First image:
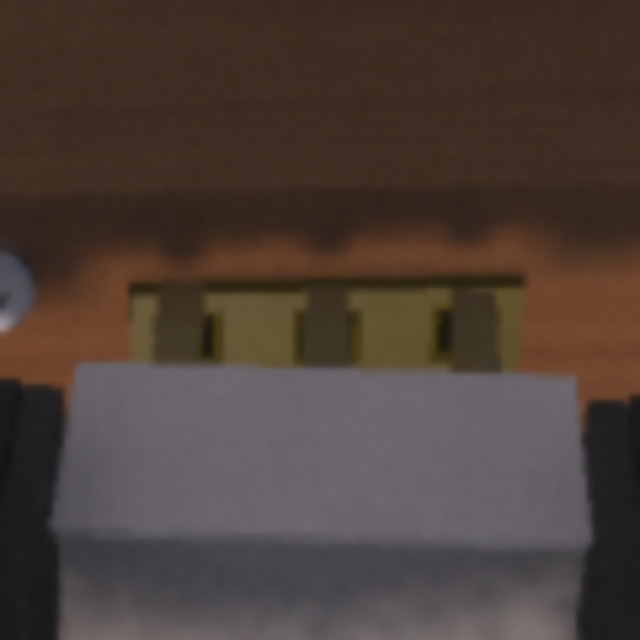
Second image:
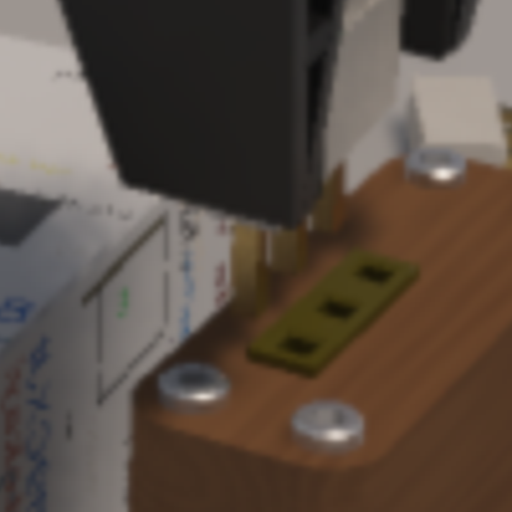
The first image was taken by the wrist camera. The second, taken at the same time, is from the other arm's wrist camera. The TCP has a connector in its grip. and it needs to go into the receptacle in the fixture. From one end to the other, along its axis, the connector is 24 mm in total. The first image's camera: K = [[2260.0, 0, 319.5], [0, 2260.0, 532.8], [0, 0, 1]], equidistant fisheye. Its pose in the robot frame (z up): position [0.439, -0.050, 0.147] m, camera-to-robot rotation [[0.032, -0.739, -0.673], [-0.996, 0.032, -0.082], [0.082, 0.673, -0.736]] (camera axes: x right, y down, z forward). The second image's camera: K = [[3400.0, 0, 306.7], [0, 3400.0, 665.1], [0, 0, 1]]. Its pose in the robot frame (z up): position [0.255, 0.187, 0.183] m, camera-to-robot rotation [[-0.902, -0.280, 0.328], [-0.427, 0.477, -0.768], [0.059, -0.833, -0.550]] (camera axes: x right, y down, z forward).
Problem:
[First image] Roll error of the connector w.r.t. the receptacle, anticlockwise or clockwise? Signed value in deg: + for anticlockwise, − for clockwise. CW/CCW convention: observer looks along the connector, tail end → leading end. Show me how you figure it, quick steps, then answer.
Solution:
Across its leading end, its midline runs from [161, 298] to [494, 307]
Matched to the receptacle, that would run from [161, 296] to [493, 309]
So it's rolled about 1° anticlockwise
Final answer: +1

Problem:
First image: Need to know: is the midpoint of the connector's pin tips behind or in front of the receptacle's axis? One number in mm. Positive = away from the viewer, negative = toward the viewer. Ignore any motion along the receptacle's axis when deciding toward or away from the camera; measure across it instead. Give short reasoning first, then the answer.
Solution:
The first image: leading end at [327, 302], receptacle at [327, 337]
The second image: leading end at [289, 266], receptacle at [335, 305]
Let g be the gap along the axis, d the offset away from the first image's camera, and s the offset to the right in the first image
s ≈ 0.3 mm
In the first image it looks -1.9 mm out along the axis: 0.61 g + 0.79 d = -1.9
In the second image it looks 3.2 mm out along the axis: 0.89 g - 0.12 d + 0.44 s = 3.2
Solving: g = 2.8 mm, d = -4.6 mm
Final answer: -4.6
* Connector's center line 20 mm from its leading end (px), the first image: [320, 549]
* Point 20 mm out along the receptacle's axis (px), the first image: [360, 576]
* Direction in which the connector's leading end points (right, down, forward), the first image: [0.02, -0.68, 0.74]
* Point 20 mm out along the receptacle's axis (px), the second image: [350, 97]
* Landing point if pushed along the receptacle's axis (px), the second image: [287, 294]
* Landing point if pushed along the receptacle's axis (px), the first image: [323, 272]

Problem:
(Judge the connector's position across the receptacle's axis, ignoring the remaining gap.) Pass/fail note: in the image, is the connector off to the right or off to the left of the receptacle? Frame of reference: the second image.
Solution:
Off to the left

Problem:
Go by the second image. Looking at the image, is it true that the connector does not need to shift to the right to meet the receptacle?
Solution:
No

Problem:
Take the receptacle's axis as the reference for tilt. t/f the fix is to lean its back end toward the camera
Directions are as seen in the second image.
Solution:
false

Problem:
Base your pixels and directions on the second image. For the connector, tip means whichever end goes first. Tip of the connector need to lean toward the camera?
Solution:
Yes

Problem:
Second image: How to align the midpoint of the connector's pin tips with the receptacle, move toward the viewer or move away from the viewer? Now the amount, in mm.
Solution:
Toward, 1.5 mm
